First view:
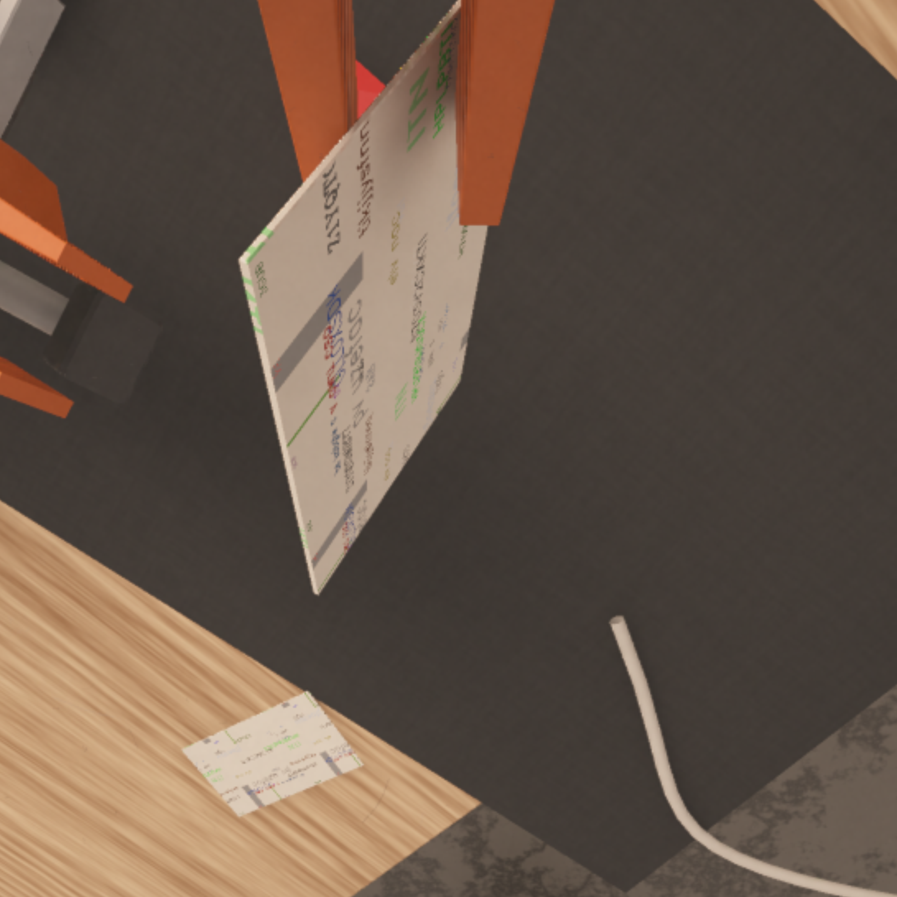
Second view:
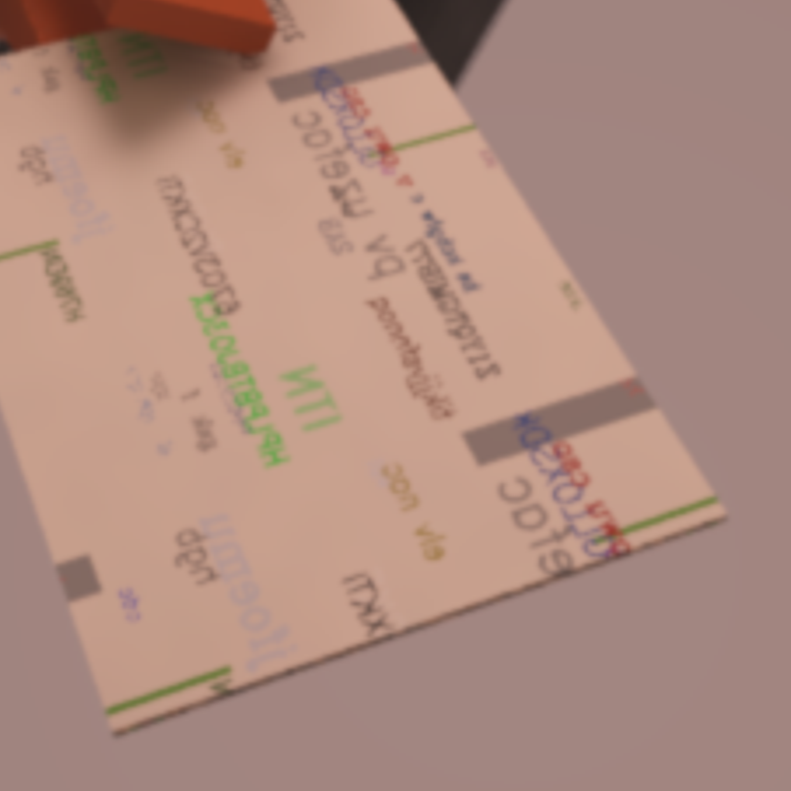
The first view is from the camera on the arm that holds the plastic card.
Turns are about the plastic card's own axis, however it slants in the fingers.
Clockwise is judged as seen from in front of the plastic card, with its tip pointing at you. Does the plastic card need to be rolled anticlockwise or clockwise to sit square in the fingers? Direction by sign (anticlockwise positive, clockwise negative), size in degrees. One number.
-30
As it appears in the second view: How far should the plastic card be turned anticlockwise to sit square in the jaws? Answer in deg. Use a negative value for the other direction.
-30
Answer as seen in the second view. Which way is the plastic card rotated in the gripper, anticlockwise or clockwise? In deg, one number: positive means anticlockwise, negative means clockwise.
30
